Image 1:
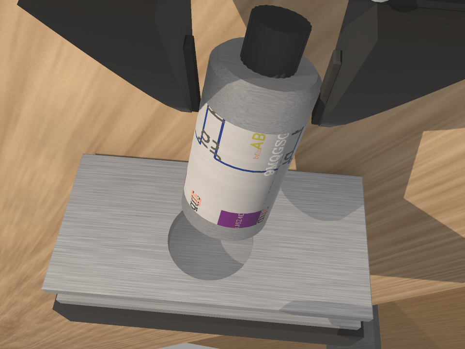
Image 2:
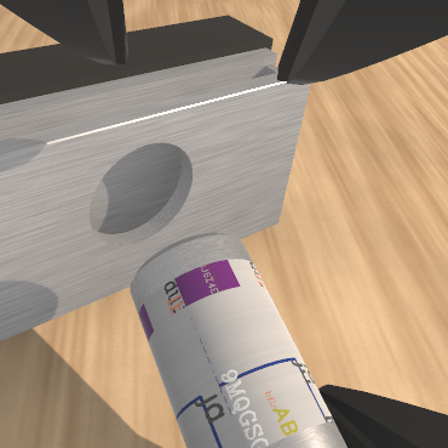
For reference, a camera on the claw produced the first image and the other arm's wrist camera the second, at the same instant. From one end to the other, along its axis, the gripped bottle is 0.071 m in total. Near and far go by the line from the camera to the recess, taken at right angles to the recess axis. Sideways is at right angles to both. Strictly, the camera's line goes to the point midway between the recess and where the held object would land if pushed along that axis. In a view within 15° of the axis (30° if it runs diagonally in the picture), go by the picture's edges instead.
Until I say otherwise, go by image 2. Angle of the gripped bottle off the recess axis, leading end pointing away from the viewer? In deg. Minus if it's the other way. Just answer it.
-9

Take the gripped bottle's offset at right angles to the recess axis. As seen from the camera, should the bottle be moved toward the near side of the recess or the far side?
far

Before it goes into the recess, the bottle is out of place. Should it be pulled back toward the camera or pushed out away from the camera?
Pushed out

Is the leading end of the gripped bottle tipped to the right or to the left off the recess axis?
Right

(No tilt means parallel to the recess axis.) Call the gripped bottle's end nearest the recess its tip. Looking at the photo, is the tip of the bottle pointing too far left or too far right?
It's pointing too far right.

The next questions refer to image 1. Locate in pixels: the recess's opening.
(210,238)

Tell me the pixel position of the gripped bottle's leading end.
(224,209)

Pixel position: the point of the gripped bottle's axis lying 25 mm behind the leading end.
(239,157)

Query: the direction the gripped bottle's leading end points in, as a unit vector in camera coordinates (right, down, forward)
[-0.21, 0.71, 0.67]

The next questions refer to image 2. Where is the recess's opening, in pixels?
(143,196)

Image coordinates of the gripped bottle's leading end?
(185,263)

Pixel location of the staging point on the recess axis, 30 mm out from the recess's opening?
(204,257)

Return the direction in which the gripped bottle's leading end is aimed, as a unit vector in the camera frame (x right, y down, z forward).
[-0.36, -0.75, 0.55]

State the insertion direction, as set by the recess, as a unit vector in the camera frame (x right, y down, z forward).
[-0.56, -0.49, 0.67]

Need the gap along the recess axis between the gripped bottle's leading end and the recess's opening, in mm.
29 mm

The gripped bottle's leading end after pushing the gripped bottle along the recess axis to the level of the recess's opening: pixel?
(127,201)

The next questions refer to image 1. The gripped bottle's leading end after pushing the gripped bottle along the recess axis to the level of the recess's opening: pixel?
(223,239)

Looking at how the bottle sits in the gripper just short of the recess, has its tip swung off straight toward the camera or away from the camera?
Its tip has swung 16° toward the camera.

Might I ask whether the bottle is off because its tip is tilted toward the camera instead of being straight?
Yes
